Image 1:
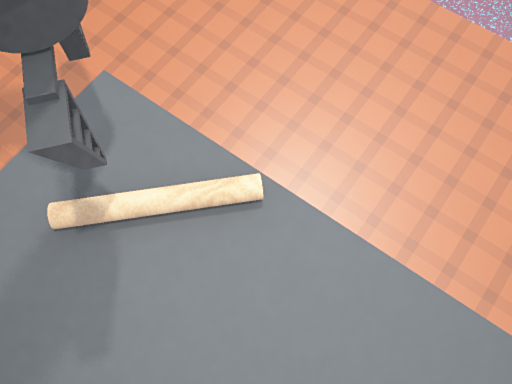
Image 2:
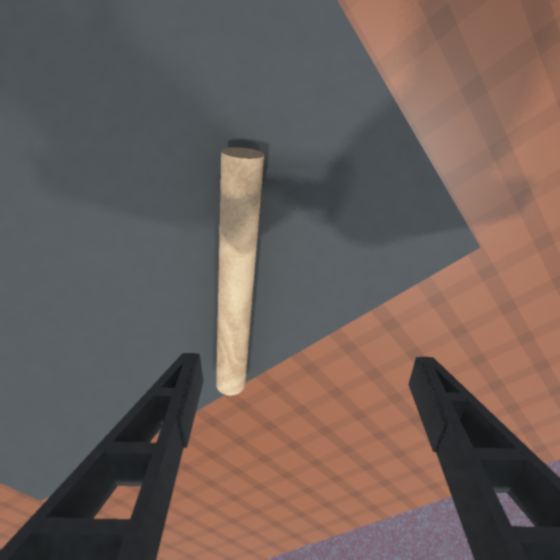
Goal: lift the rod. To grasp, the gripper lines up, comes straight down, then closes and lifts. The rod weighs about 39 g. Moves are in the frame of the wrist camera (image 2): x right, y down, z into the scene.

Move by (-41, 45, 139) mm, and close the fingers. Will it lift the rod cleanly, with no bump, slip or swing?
Yes.

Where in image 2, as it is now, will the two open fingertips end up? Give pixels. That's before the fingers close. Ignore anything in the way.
(187, 382) and (293, 384)

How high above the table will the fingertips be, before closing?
8 mm
